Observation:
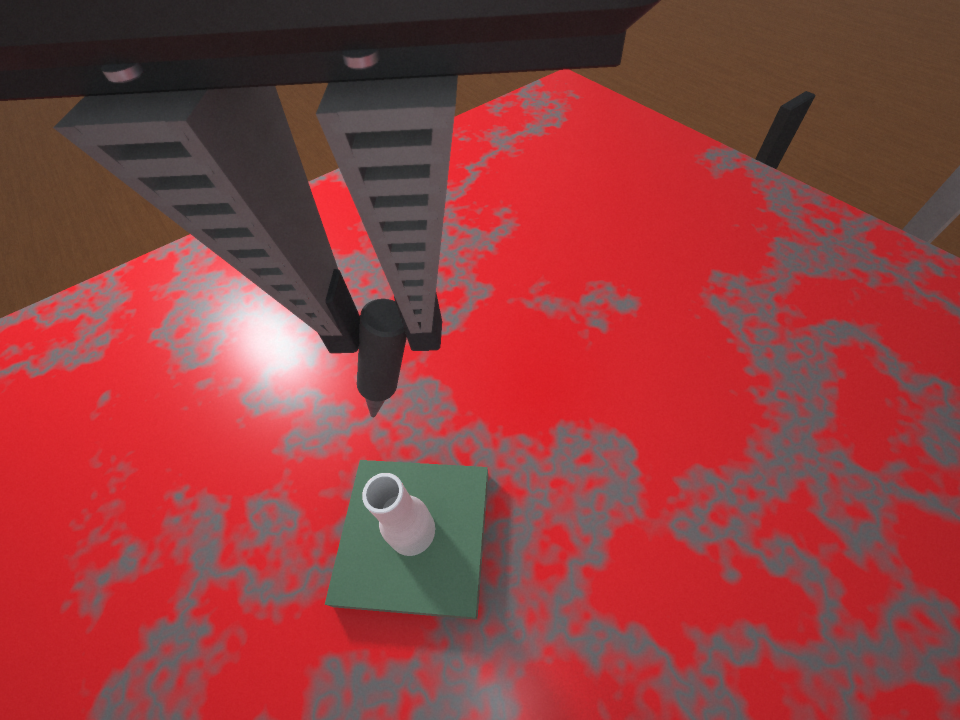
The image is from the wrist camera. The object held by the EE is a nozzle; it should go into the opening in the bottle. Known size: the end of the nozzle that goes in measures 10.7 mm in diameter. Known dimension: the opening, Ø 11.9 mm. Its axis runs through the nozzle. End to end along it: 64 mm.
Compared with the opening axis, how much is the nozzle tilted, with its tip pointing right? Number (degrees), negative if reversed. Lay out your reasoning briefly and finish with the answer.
Tip at (373, 414)
50 mm back along its center line: (382, 342)
If it were straight, that would be at (330, 339)
The difference has a component of 49.2 px right
At about 3.22 px/mm, that's 49.2 / 3.22 = 15.3 mm
Its tail end leans asin(15.3 / 50) = 18° that way, so its tip points left
Answer: -18
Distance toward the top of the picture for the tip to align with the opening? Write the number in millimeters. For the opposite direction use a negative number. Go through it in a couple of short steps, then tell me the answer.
Tip at (373, 414), opening at (382, 492)
Gap along the axis ≈ 1.4 mm
Pushed straight in, it lands at (374, 416)
Its miss has a component of 76.9 px toward the top of the picture
Scale that way ≈ 2.5 px/mm
Offset = 76.9 / 2.5 = 30.8 mm
Answer: -30.8
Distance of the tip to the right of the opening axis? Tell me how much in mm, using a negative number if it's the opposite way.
-7.4
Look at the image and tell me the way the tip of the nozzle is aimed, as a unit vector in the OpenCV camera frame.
[-0.26, 0.54, 0.80]
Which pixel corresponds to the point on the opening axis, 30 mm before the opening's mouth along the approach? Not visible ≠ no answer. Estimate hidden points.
(358, 461)
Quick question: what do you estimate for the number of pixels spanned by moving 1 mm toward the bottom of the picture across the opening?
2.8
